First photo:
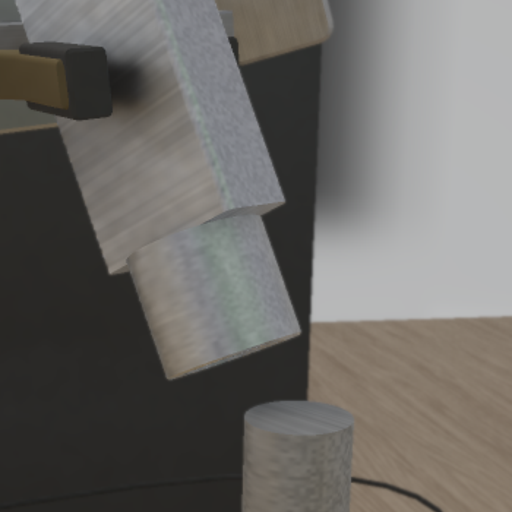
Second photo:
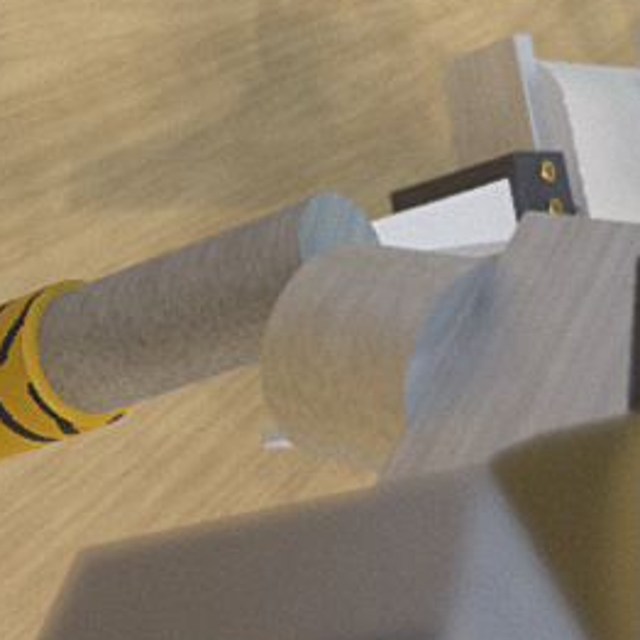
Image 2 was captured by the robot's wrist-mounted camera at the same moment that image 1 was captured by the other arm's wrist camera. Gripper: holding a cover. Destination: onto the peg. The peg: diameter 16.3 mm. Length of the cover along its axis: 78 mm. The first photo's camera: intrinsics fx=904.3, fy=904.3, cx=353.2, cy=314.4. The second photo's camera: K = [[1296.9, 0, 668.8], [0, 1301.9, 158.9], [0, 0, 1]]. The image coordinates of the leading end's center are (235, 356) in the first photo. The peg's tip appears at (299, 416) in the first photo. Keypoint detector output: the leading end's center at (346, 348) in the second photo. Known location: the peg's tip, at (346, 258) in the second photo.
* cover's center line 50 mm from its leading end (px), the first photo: (133, 64)
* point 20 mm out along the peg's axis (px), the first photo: (304, 284)
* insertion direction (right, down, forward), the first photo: [-0.05, 0.98, 0.20]
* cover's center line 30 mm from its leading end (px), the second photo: (570, 395)
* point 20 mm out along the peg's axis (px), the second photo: (491, 206)
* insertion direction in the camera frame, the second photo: [-0.89, 0.31, 0.33]
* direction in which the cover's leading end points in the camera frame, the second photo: [-0.83, -0.06, 0.56]
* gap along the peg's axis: 5.6 mm
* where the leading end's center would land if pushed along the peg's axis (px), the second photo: (303, 362)
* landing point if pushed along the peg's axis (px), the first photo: (234, 390)

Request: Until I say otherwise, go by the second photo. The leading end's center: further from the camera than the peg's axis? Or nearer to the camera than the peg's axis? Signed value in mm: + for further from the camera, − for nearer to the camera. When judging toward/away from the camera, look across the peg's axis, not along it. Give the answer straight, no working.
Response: -13.5

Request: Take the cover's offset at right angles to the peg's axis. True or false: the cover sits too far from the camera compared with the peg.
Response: False

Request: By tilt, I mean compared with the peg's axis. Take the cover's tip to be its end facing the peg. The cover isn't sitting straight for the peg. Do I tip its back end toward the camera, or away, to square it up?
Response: Away

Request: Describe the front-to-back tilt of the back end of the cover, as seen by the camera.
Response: Leaning toward the camera

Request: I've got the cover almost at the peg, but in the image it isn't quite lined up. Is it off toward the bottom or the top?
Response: bottom

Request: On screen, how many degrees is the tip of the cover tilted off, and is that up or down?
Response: 20.0°, up

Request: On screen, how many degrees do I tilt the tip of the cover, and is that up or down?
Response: 20.0°, down
